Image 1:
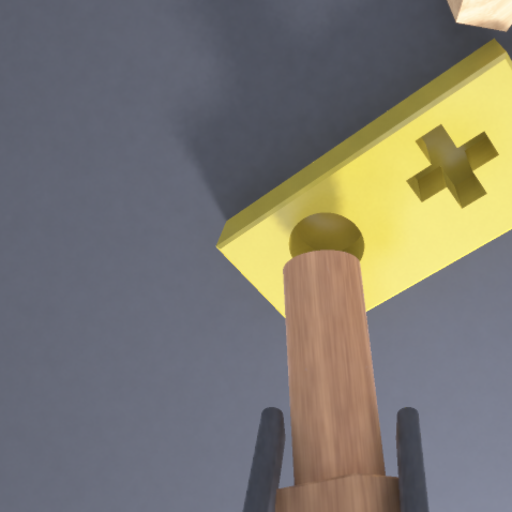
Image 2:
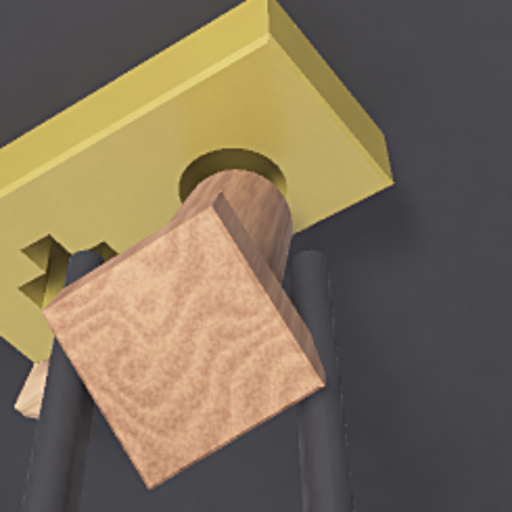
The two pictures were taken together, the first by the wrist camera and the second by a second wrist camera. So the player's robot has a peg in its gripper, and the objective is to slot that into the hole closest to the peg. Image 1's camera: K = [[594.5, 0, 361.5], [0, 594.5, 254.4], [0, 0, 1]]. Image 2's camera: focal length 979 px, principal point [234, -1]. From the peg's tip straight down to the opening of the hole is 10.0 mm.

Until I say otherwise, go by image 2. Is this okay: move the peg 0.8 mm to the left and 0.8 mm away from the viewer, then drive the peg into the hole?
No. Tilt the peg's back end 6.2 degrees to the right and 31.2 degrees away from the viewer, pivoting on its leading end. Then make that move, and push it straight in.
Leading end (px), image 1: [321, 268]
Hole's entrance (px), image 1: [326, 246]
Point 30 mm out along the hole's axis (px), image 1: [320, 312]
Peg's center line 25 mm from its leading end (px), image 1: [329, 361]
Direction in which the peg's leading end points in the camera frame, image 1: [-0.11, -0.88, 0.46]
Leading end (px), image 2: [237, 225]
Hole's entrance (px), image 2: [232, 190]
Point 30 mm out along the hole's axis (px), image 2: [232, 316]
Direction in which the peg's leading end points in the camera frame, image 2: [0.11, 0.00, 0.99]
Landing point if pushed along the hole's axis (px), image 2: [236, 187]
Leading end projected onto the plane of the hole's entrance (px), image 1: [323, 248]
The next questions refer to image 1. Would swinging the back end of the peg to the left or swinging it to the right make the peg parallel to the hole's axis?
Left
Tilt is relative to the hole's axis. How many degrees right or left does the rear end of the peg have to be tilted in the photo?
9.8° left.
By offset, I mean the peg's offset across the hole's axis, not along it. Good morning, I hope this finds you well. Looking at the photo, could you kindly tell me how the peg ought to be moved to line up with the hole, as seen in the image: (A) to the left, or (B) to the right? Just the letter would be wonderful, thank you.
B
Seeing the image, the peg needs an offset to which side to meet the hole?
The right
